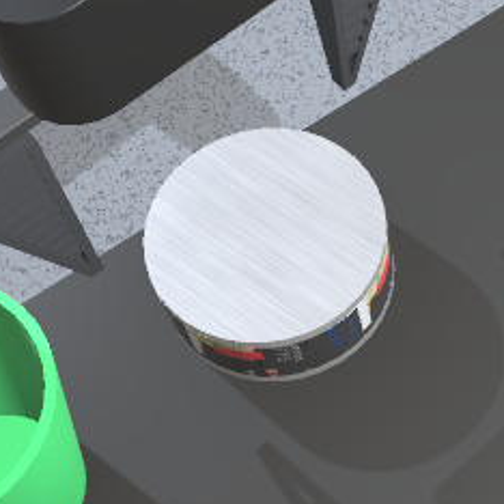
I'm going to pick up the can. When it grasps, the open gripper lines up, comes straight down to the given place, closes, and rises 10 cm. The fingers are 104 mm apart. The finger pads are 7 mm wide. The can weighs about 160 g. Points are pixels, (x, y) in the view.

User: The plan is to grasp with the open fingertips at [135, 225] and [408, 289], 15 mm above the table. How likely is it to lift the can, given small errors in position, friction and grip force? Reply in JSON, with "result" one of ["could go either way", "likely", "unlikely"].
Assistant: {"result": "likely"}
